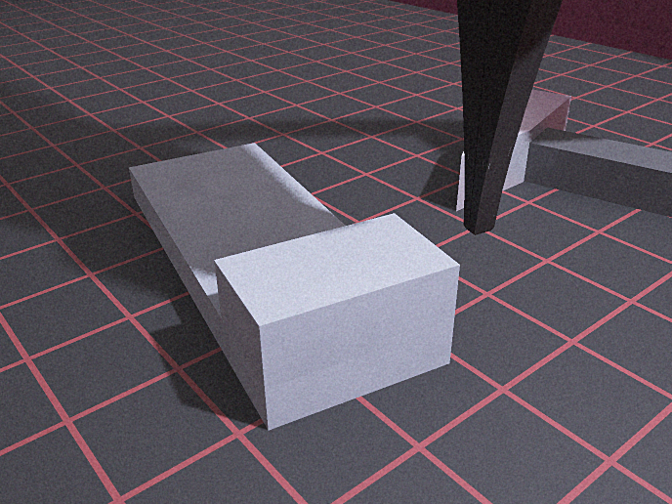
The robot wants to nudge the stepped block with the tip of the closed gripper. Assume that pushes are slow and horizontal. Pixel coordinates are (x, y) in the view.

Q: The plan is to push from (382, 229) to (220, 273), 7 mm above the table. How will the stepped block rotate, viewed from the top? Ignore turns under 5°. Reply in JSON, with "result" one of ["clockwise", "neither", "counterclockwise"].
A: {"result": "counterclockwise"}
